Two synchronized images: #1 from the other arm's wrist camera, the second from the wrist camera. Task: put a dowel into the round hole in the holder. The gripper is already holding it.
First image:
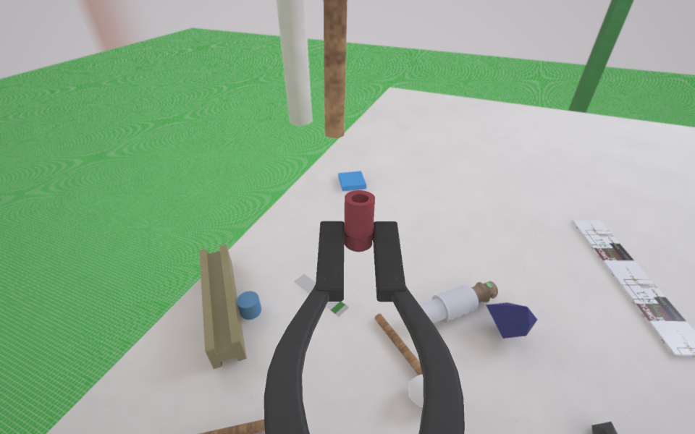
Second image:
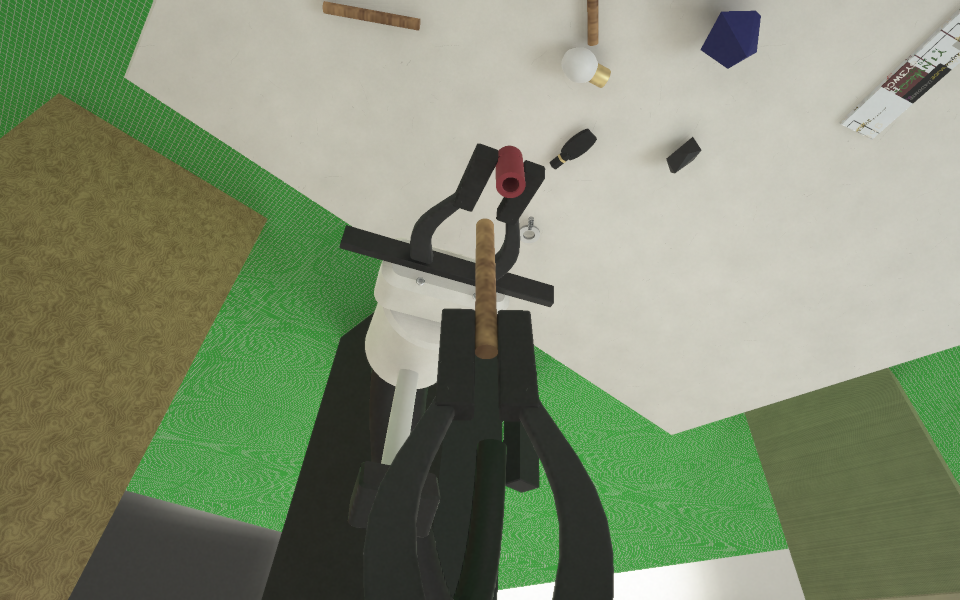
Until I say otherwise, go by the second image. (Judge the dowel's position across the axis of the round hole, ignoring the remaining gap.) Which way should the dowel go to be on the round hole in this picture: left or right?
right
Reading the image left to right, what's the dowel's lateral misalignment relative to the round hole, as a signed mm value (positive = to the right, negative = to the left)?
-10.8 mm
